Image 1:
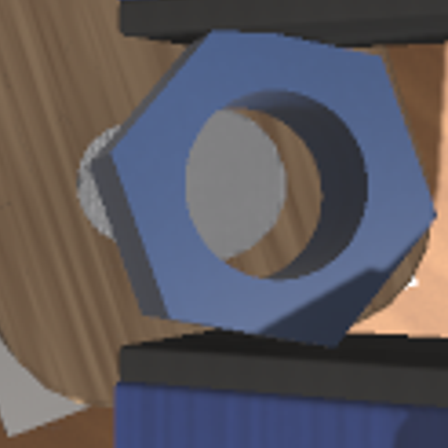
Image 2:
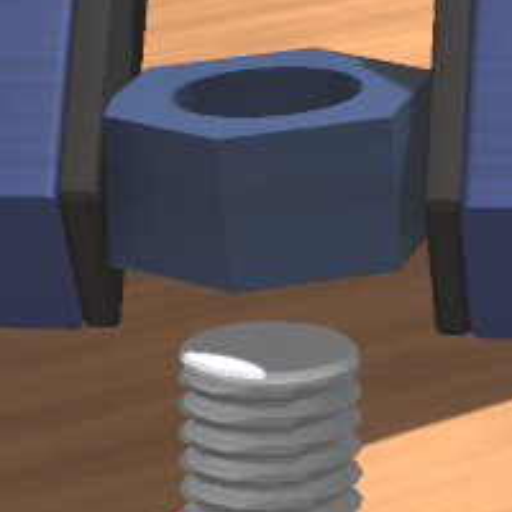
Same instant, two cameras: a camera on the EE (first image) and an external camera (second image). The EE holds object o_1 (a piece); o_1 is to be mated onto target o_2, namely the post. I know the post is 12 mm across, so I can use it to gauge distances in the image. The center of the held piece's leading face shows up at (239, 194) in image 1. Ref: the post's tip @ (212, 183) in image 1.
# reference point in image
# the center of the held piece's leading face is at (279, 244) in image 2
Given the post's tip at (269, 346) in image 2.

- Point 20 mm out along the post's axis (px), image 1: (285, 183)
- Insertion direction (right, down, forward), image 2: [-0.05, 0.94, 0.34]
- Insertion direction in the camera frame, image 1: [-0.20, 0.00, 0.98]
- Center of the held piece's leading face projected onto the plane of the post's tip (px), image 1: (217, 193)
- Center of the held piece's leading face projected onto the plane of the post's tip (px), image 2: (281, 345)
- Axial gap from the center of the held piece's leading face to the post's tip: 6.9 mm
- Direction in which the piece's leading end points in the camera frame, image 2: [0.02, 0.94, 0.35]
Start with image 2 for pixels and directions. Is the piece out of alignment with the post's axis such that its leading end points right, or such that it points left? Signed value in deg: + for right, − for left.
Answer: 4
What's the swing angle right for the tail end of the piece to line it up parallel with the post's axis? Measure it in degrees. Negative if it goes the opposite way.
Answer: 4
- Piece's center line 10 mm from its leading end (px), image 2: (267, 94)
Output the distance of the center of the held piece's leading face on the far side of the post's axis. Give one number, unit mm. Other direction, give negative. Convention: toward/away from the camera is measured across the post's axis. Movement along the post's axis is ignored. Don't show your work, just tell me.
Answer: 0.3
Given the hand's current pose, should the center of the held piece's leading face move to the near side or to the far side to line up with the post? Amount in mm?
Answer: Near side, 0.3 mm
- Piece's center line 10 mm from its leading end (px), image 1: (276, 184)
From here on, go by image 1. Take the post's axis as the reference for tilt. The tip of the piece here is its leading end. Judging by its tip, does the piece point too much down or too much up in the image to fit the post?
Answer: down
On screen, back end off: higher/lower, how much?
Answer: Higher, 4°
